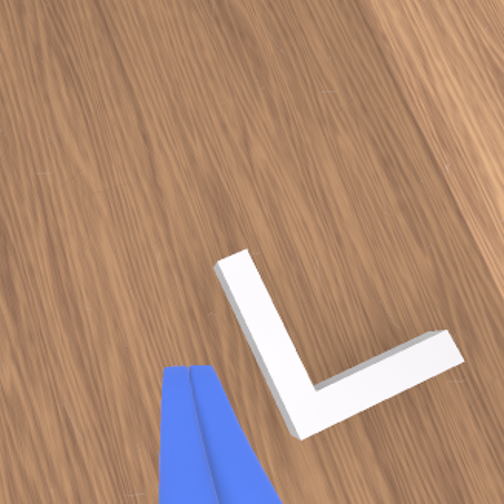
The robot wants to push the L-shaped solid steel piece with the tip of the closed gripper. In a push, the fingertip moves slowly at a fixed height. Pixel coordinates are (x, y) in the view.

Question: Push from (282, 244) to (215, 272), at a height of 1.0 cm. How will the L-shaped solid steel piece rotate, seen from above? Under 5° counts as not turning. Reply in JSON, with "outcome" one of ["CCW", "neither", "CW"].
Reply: {"outcome": "CCW"}
